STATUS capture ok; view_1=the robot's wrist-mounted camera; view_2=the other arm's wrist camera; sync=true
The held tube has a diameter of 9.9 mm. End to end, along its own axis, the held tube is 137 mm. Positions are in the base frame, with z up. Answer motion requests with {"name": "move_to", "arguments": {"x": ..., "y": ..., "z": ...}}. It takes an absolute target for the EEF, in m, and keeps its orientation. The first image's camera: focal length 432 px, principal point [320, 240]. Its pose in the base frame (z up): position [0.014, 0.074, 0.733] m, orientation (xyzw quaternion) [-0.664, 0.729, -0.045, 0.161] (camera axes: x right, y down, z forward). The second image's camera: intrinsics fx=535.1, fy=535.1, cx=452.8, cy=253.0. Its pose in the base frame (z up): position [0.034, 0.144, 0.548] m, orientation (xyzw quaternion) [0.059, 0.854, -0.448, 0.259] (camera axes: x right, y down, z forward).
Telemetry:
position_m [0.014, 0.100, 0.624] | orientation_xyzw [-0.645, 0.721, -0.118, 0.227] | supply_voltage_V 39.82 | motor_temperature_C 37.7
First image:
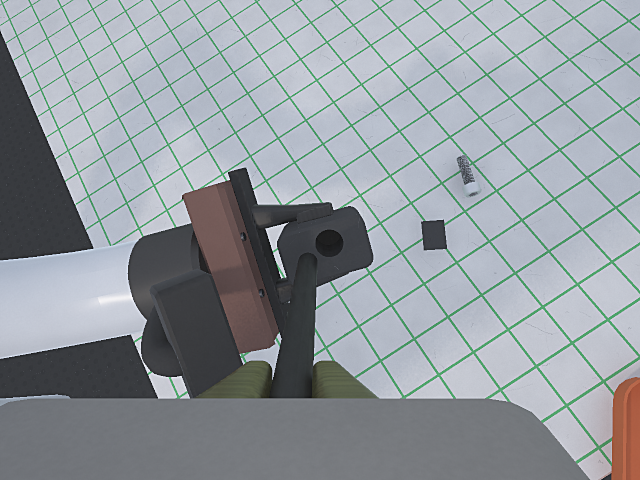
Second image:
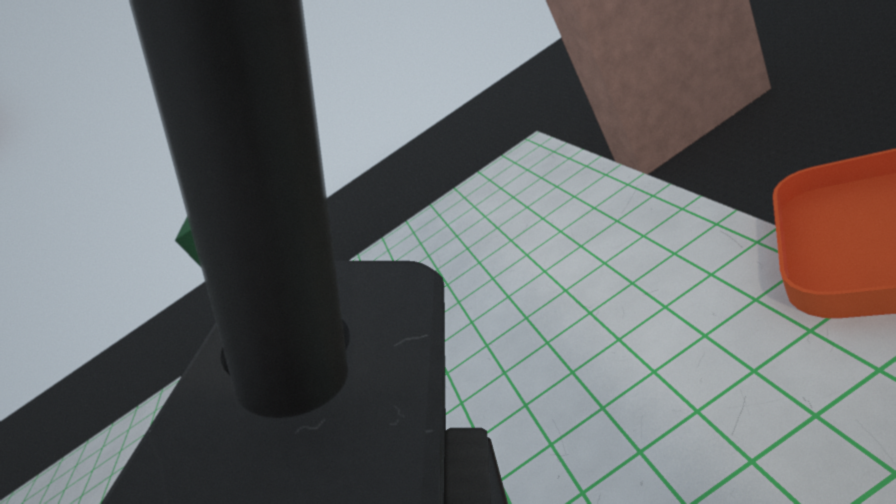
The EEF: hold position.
{"name": "move_to", "arguments": {"x": 0.014, "y": 0.100, "z": 0.624}}
